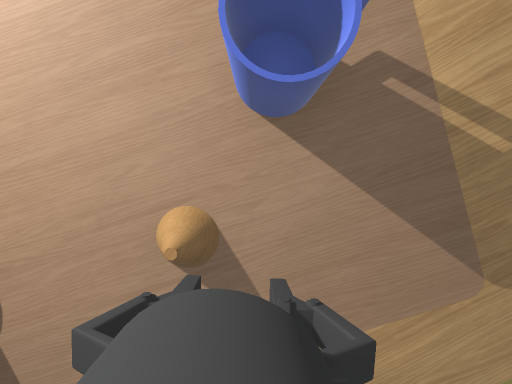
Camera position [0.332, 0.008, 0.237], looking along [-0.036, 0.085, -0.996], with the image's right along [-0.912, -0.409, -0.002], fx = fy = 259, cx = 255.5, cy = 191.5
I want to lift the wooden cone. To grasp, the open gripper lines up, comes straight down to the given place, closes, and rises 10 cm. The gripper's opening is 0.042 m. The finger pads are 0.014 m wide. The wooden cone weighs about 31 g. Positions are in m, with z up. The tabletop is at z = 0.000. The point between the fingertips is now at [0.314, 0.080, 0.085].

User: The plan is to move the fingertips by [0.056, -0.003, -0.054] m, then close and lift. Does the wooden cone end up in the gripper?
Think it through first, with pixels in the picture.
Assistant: Open fingertips: [152, 225] and [204, 227]
Their height above the table: 0.031 m
Way in: clear.
The fingers overlap it by 0.007 m from their tips.
They meet a corner or a slope.
That's too steep for friction to hold.
Answer: No.

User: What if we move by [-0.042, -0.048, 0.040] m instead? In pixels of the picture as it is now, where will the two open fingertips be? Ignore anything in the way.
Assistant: [310, 270] and [404, 274]

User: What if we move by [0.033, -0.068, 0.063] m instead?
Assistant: [150, 156] and [272, 161]
